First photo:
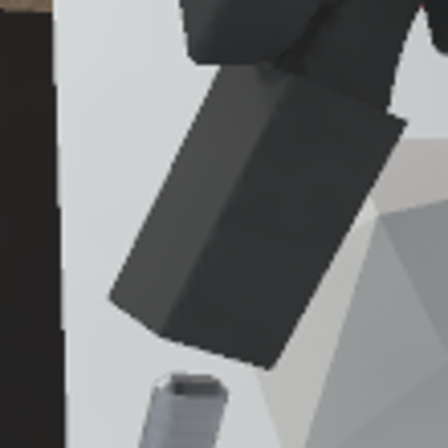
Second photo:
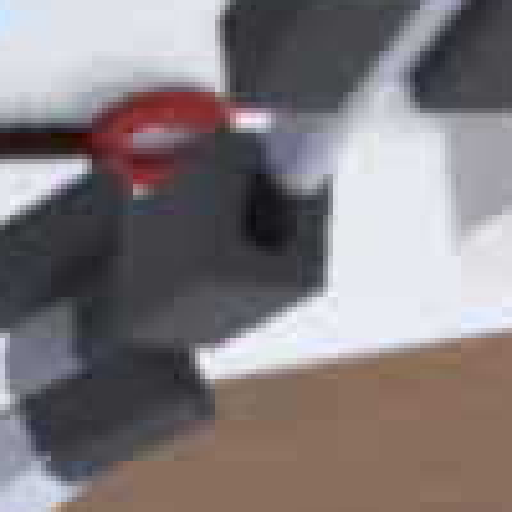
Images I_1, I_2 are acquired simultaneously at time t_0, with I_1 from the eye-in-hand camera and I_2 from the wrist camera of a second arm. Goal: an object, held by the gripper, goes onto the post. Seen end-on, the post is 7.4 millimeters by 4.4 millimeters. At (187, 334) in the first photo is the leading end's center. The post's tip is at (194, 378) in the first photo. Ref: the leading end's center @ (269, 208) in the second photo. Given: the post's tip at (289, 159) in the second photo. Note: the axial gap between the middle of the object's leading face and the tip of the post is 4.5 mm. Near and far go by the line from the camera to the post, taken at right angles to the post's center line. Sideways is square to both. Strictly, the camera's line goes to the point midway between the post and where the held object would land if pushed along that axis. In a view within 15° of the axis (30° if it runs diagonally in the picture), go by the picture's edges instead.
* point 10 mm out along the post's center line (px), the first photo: (220, 280)
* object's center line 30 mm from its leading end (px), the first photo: (345, 29)
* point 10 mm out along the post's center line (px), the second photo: (244, 221)
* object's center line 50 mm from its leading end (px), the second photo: (94, 332)
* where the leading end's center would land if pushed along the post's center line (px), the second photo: (291, 180)
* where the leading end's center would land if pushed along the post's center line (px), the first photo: (176, 377)
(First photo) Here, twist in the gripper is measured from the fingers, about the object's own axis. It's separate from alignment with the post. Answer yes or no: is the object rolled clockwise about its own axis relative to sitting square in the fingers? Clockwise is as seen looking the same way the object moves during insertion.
no
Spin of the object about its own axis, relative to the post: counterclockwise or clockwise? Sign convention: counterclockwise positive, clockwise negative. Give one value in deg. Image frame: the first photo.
6.0
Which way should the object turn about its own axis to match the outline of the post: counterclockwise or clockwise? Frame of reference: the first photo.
clockwise
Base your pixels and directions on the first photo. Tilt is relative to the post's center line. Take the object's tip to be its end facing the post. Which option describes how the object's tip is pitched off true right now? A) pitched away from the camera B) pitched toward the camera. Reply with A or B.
B
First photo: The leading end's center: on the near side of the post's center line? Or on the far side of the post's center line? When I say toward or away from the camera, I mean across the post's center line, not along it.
near side
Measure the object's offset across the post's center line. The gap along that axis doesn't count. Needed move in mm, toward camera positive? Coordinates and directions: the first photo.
-1.1 mm
